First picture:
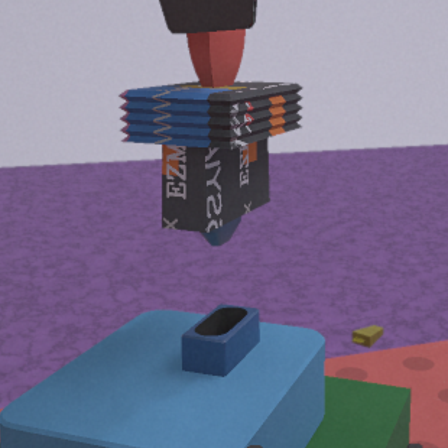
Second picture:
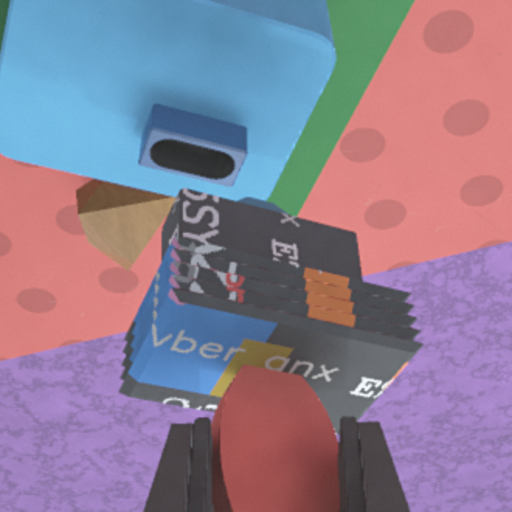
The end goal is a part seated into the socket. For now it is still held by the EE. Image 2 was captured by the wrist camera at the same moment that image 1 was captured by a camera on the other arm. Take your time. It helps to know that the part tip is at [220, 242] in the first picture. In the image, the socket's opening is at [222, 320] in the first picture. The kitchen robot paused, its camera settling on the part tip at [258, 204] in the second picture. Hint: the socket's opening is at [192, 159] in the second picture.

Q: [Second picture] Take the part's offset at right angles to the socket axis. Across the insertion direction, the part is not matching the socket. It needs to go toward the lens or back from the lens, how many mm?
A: Back from the lens, 1.6 mm.
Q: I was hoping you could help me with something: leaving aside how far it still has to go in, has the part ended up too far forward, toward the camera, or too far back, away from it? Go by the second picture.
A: forward
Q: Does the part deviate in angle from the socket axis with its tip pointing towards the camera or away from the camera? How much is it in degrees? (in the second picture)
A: 0°
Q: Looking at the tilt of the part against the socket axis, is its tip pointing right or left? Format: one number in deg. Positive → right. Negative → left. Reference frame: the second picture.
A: -1
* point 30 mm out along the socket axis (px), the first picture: [219, 182]
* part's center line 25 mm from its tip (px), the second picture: [265, 319]
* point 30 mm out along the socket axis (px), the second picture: [186, 282]
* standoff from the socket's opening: 13.7 mm
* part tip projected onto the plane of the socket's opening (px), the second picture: [256, 153]
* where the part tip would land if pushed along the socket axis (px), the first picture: [221, 300]
